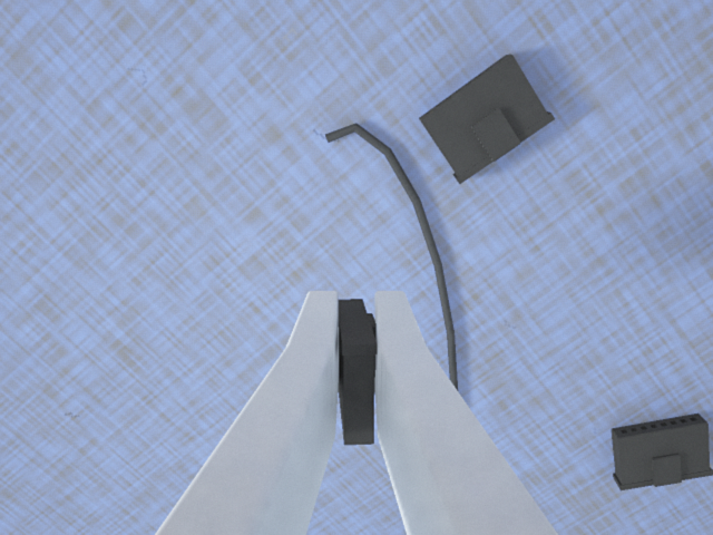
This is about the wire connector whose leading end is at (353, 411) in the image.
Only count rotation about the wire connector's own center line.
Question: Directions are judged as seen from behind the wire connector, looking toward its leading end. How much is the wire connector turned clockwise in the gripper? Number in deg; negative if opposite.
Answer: -4

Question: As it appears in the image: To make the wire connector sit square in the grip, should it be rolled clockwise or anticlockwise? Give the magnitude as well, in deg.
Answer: clockwise, 4 deg

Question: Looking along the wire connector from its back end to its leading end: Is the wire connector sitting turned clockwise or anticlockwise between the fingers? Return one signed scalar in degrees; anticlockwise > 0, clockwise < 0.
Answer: +4
